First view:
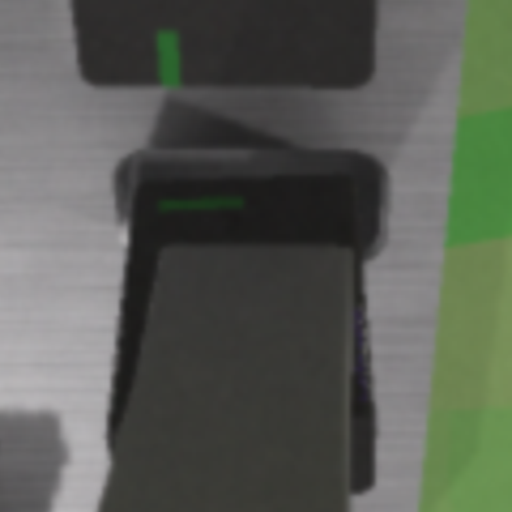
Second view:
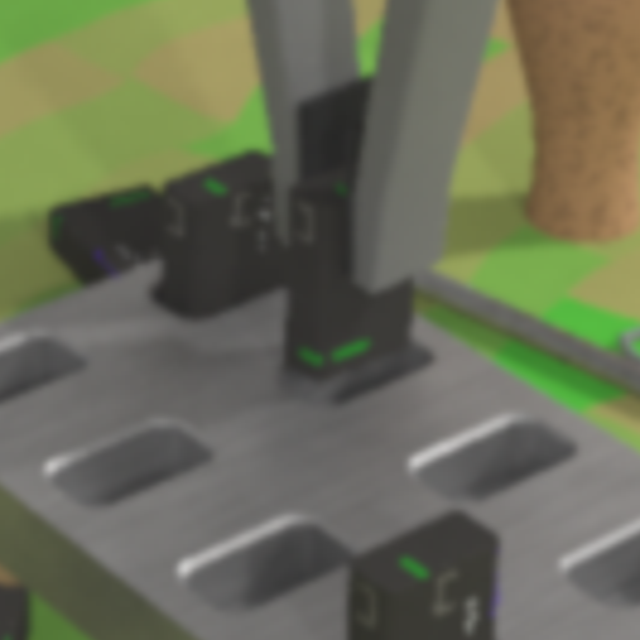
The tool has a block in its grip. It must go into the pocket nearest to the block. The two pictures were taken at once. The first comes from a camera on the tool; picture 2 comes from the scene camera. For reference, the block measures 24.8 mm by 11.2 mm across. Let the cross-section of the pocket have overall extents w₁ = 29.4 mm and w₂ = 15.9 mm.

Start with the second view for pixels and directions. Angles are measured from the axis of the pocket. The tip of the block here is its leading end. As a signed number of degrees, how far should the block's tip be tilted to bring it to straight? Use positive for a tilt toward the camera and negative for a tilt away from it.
-3°

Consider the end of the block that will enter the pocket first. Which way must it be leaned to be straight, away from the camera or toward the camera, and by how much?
Away from the camera, 3°

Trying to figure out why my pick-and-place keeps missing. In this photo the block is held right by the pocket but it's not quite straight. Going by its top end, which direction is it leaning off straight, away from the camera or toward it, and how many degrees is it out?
Away from the camera, 3°

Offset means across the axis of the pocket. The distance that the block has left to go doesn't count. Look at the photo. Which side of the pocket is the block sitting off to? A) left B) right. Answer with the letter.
A

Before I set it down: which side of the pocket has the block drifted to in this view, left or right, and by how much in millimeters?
Left, 1.0 millimeters
